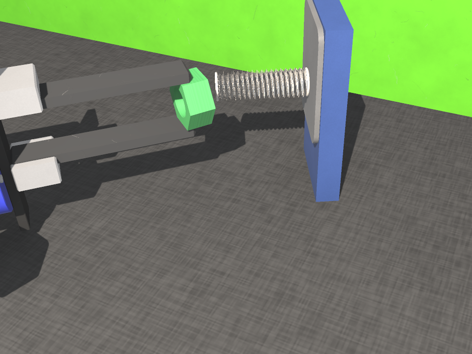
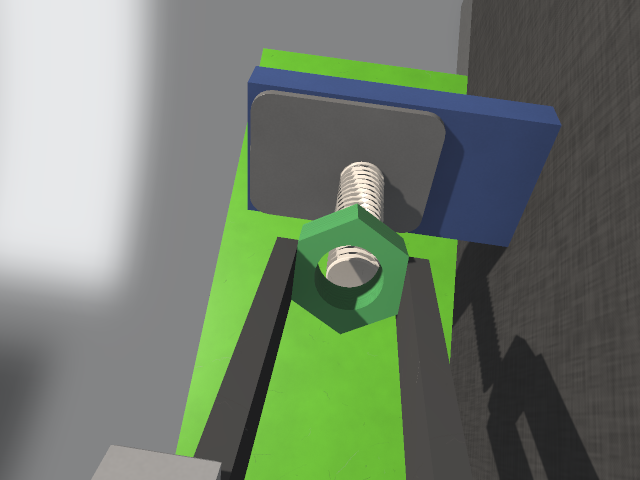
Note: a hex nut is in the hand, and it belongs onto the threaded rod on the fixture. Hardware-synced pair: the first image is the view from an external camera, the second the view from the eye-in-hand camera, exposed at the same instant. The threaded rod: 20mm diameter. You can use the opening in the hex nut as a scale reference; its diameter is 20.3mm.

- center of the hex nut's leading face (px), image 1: (204, 95)
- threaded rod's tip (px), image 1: (215, 86)
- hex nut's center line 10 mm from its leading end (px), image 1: (189, 99)
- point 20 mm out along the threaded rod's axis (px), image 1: (185, 88)
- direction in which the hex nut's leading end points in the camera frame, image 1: [0.90, -0.30, 0.31]
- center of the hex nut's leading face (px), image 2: (349, 258)
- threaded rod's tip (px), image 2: (352, 278)
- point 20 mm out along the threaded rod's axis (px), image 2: (348, 322)
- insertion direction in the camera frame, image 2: [0.11, -0.65, 0.75]
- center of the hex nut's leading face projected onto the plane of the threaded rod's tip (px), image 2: (350, 243)
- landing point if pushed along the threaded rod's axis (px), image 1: (215, 94)

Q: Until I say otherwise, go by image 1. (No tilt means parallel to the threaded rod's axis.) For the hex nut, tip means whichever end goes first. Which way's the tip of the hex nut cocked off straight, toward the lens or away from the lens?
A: Away

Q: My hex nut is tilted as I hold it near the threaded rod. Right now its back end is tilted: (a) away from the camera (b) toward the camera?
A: b

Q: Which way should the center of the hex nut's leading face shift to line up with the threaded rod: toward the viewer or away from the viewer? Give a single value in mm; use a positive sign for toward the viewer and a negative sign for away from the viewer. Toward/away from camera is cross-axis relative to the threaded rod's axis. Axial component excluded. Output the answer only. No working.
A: -15.7

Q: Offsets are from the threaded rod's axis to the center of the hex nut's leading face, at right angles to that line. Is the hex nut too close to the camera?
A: Yes.

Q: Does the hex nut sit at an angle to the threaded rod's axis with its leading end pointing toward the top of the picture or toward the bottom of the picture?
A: up

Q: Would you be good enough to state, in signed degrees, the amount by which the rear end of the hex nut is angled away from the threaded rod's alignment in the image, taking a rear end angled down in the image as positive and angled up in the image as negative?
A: +12°

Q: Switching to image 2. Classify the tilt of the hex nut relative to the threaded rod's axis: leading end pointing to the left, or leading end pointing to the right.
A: left

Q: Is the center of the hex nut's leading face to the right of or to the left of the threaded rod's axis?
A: left
